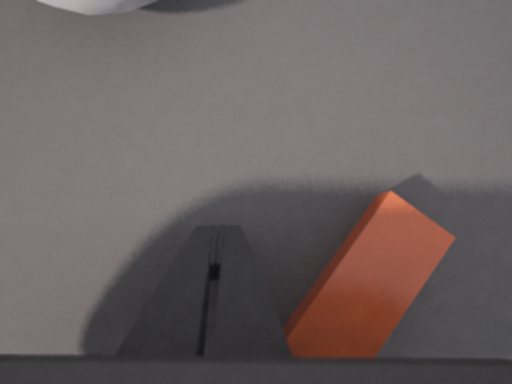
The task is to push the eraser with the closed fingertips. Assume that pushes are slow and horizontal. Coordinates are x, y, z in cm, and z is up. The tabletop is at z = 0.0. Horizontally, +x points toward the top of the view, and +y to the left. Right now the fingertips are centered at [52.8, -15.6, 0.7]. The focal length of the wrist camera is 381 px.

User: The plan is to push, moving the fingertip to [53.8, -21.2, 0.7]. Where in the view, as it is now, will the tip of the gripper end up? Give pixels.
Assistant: [401, 199]

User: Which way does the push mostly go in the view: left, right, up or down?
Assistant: right

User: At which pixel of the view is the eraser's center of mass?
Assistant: [361, 291]

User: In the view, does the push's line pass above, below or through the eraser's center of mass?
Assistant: Above it

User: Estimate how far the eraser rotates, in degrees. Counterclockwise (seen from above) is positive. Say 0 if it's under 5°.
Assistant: -29
